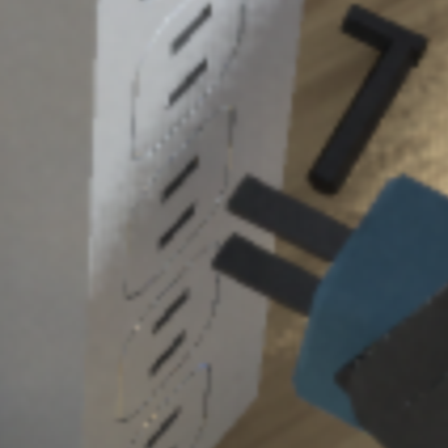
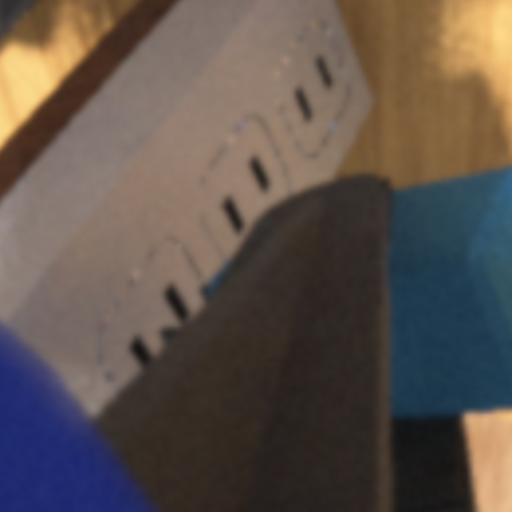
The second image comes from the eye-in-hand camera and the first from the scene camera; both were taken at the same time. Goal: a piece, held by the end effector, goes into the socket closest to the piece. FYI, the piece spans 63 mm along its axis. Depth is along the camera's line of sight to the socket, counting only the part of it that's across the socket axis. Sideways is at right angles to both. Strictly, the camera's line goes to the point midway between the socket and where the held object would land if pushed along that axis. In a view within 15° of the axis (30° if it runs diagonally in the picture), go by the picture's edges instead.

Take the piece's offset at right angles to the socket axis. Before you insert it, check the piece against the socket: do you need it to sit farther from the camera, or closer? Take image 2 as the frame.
Farther

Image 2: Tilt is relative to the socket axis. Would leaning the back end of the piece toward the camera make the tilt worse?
Yes

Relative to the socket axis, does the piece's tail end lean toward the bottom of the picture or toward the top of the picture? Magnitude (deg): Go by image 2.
up, 7 degrees

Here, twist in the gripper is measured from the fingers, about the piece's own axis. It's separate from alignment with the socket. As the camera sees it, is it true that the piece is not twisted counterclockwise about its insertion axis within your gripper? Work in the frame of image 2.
No

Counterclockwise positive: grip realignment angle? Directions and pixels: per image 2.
-6°
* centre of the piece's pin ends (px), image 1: (227, 220)
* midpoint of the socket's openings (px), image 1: (178, 202)
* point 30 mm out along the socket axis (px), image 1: (351, 325)
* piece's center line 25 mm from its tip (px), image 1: (387, 303)
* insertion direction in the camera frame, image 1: [-0.79, -0.48, 0.38]
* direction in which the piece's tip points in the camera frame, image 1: [-0.87, -0.40, 0.27]
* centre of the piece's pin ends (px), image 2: (187, 323)
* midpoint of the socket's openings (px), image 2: (160, 329)
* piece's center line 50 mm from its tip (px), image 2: (450, 295)
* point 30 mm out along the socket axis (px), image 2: (308, 340)
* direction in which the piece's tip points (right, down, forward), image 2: [-0.79, 0.22, 0.58]
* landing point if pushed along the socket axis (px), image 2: (155, 321)
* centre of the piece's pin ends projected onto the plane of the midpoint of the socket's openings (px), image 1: (188, 192)

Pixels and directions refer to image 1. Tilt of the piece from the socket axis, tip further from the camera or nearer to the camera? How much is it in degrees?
nearer, 5 degrees

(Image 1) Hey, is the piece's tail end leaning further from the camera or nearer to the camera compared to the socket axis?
further

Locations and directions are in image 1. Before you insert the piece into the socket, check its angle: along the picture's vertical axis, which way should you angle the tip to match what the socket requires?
Up

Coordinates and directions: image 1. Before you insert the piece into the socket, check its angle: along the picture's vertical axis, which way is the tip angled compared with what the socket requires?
Down
